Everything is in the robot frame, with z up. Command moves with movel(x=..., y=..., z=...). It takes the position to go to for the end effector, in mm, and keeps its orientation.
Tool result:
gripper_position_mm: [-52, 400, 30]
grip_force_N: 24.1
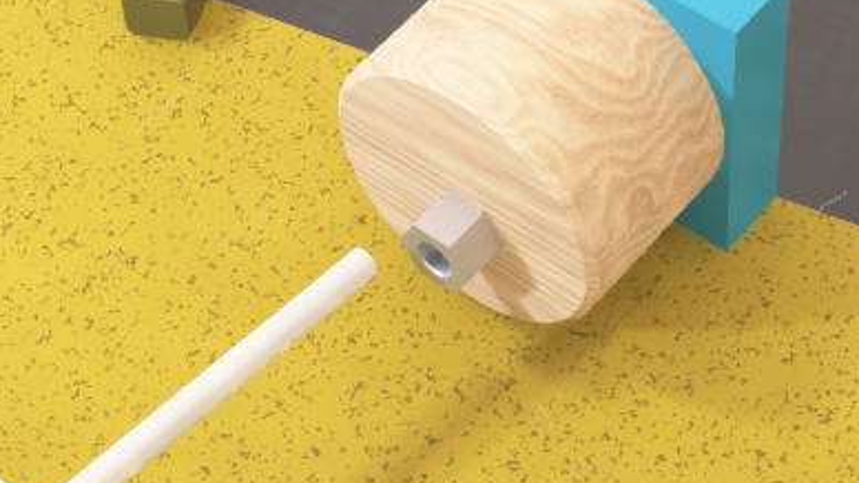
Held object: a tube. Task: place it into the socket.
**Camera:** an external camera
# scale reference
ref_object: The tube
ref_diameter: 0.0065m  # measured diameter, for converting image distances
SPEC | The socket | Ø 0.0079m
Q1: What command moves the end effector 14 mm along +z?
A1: movel(x=-52, y=400, z=44)
